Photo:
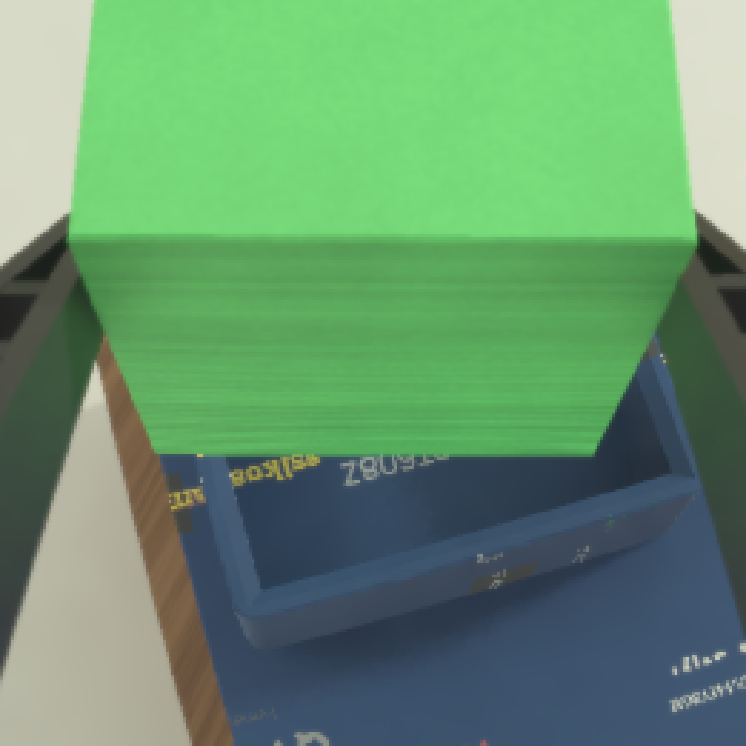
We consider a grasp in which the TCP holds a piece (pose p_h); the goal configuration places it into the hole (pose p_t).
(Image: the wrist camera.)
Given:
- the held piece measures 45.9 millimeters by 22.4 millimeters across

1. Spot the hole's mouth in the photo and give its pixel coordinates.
(436, 416)
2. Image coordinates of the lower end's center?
(374, 357)
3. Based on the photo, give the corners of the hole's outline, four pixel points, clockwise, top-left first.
(200, 362), (597, 259), (675, 468), (260, 587)
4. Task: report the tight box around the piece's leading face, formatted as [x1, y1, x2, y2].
[156, 261, 591, 456]
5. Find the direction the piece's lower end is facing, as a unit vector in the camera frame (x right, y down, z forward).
[-0.04, 0.42, 0.91]
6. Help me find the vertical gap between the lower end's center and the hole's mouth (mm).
26.8
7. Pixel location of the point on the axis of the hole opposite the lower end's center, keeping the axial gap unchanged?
(449, 338)
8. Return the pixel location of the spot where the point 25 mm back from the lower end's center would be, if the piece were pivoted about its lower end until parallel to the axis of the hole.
(377, 260)
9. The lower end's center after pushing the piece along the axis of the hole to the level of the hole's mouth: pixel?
(371, 434)
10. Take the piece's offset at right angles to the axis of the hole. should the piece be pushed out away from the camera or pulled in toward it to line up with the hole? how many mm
pushed out away from the camera, 3.1 mm
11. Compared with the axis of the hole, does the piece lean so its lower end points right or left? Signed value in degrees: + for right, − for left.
0
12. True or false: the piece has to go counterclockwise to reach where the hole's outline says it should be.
True.
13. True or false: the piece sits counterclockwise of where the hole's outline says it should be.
False.
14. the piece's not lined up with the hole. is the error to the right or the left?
to the left
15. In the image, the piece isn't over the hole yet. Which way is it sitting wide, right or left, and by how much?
Left, 7.9 mm
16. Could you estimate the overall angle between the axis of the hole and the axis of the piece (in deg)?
0
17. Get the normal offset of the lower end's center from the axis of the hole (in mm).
8.5
